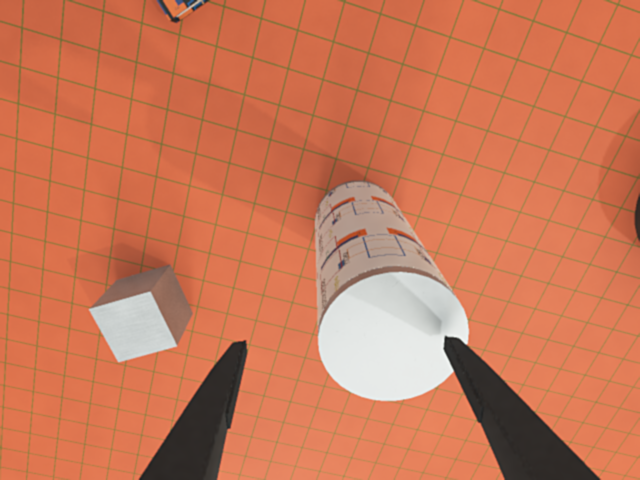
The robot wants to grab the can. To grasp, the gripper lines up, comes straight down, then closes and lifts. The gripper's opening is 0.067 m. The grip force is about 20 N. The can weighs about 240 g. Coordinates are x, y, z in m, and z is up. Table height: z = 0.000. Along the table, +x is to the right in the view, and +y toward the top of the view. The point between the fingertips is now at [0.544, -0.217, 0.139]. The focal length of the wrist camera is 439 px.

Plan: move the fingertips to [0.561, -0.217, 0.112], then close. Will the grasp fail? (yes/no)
no

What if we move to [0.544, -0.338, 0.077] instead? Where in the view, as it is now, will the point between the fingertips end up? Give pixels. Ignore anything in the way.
[333, 463]

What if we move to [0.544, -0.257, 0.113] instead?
[339, 389]

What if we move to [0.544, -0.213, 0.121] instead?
[342, 307]

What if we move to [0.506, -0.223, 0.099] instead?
[249, 303]
